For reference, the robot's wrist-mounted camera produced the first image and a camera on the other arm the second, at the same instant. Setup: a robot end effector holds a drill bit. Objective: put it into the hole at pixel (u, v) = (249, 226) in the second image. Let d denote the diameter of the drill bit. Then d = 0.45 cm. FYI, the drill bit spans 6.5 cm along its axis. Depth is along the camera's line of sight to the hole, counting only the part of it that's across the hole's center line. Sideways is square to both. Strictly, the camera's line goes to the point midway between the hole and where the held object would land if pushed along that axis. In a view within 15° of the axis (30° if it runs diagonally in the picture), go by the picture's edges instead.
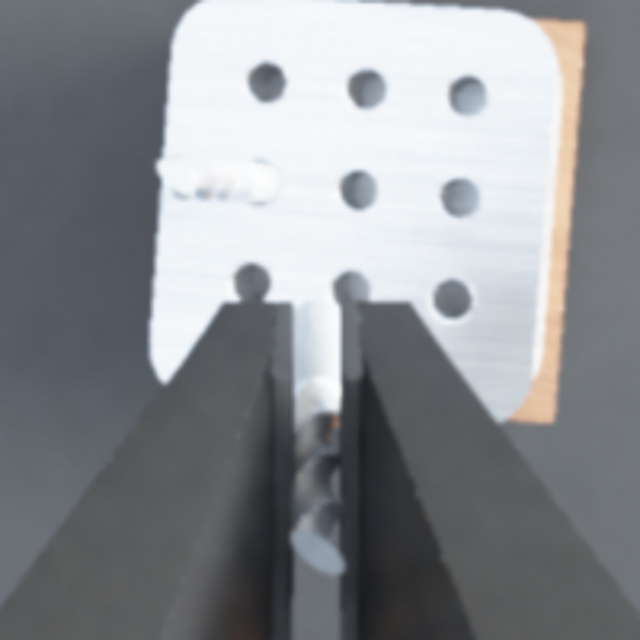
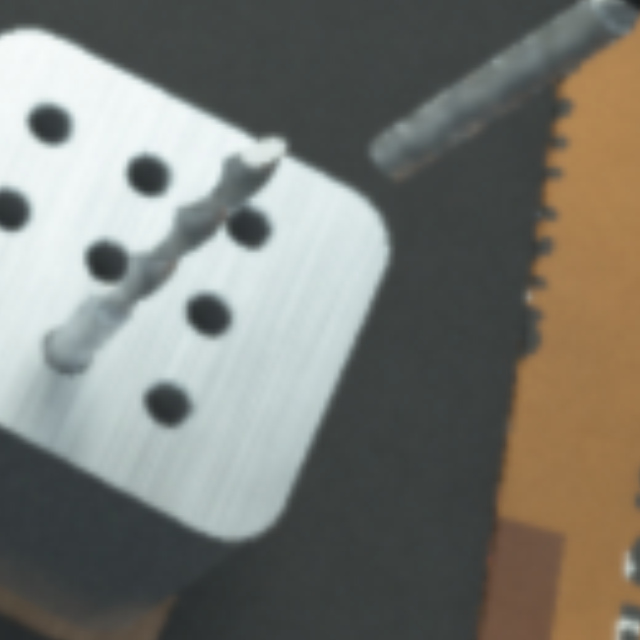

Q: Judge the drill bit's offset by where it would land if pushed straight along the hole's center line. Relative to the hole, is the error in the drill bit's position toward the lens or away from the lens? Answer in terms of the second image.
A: Toward the lens
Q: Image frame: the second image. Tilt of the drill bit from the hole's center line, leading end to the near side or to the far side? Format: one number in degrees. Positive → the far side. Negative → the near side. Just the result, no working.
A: -11.4
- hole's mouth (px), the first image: (451, 299)
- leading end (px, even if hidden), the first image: (316, 318)
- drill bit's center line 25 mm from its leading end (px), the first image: (316, 389)
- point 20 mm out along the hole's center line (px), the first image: (439, 307)
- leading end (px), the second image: (388, 159)
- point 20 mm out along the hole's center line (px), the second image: (331, 147)
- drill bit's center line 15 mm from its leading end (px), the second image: (500, 86)
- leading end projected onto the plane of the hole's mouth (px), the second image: (223, 311)
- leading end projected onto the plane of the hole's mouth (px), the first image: (359, 301)
